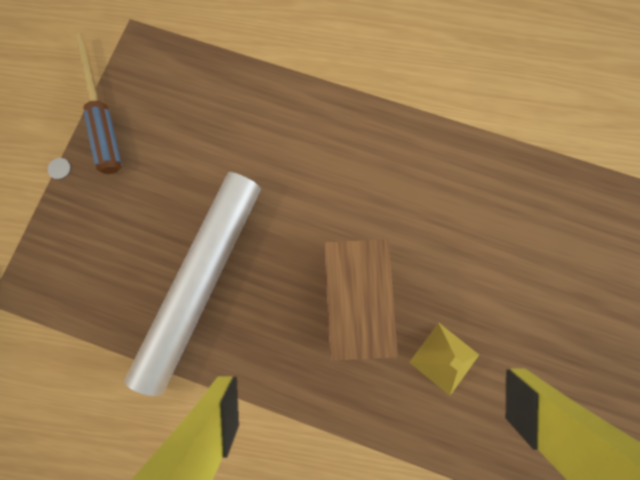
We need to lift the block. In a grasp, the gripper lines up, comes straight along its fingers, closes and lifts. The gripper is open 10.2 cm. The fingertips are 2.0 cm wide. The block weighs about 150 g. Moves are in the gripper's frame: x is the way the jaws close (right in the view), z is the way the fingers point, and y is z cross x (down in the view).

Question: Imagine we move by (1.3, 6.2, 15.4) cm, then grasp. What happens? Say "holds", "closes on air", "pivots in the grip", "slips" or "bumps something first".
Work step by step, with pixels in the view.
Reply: Open fingertips: (298, 376) and (425, 373)
Their height above the table: 2.5 cm
Way in: clear.
Between the pads: nothing. They close 0.8 cm to the side of it.
Answer: closes on air

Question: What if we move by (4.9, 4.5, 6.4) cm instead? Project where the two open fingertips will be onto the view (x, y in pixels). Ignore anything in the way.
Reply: (354, 417) and (535, 412)

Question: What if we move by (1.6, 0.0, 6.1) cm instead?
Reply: (292, 343) and (480, 337)

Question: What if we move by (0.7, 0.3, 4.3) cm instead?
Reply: (271, 362) and (477, 356)

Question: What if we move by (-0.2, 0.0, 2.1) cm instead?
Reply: (243, 376) and (476, 370)

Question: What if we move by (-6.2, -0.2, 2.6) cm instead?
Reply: (113, 371) and (340, 365)

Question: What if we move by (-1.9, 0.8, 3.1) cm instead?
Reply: (213, 384) and (432, 378)

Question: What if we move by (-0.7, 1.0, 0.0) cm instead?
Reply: (221, 426) and (486, 419)
